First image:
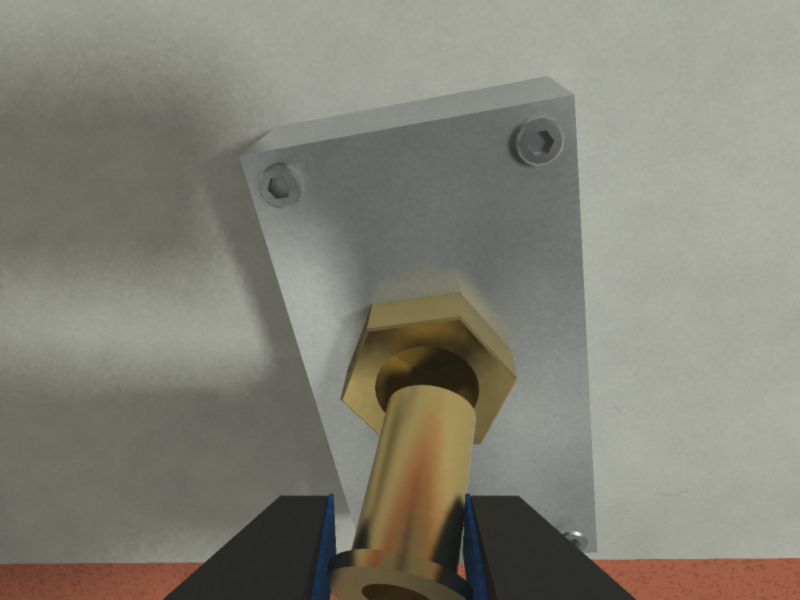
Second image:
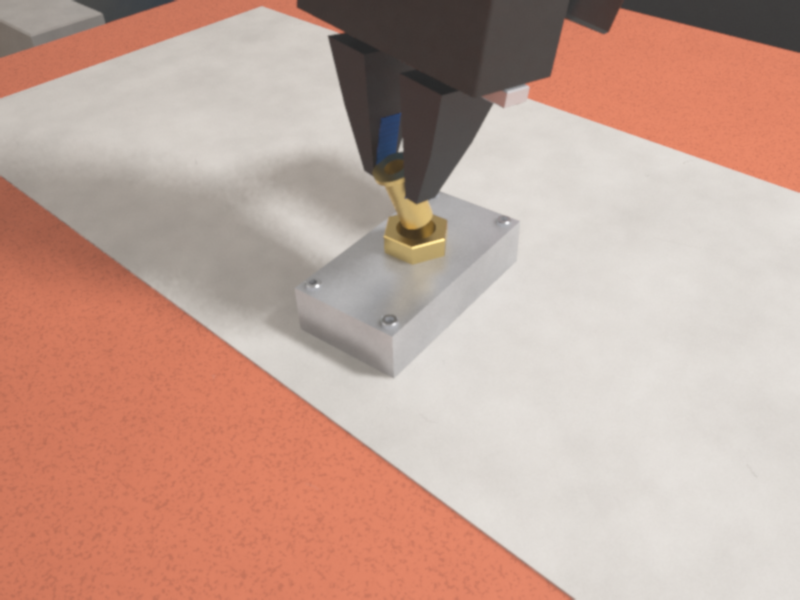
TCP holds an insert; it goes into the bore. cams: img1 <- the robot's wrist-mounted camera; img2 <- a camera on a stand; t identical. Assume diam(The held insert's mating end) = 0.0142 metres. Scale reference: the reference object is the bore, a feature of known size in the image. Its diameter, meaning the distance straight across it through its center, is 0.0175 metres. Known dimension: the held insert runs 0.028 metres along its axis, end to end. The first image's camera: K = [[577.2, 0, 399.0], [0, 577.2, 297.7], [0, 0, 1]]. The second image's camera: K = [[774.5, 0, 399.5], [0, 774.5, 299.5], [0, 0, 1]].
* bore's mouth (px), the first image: x=426, y=390
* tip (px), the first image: x=431, y=412
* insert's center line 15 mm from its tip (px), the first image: x=415, y=501
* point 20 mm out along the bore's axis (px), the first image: x=424, y=478
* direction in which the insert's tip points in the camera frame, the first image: [0.19, -0.69, 0.69]
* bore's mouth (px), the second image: x=416, y=227
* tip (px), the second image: x=416, y=217
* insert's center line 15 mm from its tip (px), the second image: x=405, y=191
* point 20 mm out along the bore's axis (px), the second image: x=415, y=187
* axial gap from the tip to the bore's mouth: 5.7 mm
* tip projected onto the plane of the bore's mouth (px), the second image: x=417, y=228
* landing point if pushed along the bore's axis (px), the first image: x=431, y=391

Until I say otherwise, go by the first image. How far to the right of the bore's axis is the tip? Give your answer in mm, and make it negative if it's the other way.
0.8

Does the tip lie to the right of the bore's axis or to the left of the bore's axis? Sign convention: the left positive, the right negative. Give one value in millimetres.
-0.8

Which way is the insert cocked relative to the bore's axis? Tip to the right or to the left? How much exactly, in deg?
right, 7.8°

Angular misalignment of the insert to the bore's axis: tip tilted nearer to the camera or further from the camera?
nearer

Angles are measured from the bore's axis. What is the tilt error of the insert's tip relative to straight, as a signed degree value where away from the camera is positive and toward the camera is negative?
-17.4°
